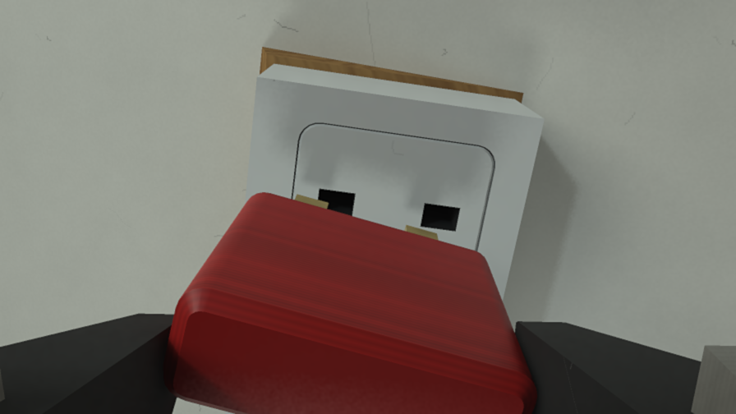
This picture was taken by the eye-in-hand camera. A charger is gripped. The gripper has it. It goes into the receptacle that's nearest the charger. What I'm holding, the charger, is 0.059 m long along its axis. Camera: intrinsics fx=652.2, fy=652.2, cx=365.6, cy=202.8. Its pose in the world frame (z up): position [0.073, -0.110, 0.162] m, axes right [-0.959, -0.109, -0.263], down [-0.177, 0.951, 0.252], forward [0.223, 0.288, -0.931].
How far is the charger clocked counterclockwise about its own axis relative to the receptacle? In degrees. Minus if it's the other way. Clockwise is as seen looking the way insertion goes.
-8
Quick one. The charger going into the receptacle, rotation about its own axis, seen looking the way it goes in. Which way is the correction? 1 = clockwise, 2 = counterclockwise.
2
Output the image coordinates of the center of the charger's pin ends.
(364, 222)
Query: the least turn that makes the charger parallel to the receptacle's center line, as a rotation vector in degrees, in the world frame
[0, -2, 0]
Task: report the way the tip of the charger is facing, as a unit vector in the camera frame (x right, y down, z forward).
[0.03, -0.30, 0.95]
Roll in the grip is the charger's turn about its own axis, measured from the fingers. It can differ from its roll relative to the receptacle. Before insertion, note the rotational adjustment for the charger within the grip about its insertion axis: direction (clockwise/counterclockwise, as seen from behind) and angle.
Counterclockwise, 14°
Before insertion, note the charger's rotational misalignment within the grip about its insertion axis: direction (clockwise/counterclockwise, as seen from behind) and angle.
Clockwise, 14°
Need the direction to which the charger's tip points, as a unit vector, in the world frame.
[0.24, -0.01, -0.97]
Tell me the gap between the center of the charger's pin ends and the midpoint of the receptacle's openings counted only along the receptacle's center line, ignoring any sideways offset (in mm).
8.1
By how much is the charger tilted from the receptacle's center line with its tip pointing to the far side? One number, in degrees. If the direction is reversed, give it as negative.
0
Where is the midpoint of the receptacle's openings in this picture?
(388, 210)
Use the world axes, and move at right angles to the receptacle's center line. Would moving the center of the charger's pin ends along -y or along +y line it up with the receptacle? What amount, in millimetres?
0.4 mm -y
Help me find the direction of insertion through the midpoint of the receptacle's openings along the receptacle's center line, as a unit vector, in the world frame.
[0.27, -0.01, -0.96]
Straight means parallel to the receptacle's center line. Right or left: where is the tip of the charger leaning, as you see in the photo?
right
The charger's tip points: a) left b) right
b
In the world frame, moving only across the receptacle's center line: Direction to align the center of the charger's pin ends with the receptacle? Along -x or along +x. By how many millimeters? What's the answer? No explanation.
4.7 mm -x
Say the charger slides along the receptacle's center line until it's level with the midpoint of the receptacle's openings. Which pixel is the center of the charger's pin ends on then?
(364, 209)
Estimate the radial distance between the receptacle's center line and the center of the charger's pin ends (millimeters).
4.9
